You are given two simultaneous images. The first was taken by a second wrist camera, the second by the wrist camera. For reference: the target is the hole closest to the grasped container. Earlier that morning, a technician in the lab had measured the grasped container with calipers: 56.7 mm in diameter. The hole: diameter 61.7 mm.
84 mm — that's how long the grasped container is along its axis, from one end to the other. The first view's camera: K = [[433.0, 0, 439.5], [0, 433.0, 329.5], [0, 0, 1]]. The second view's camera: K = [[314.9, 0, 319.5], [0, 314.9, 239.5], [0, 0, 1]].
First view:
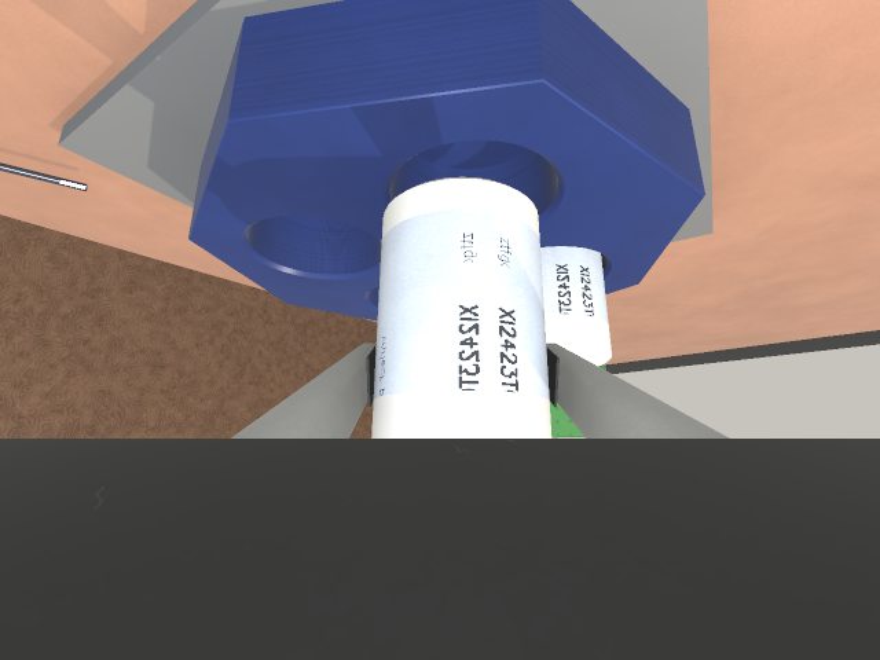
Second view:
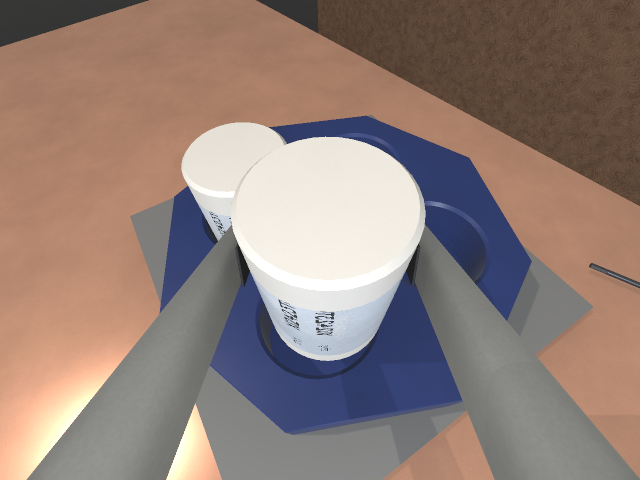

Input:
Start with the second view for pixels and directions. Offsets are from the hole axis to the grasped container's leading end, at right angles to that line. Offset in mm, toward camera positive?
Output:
-1.8 mm
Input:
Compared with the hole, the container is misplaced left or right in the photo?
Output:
Right
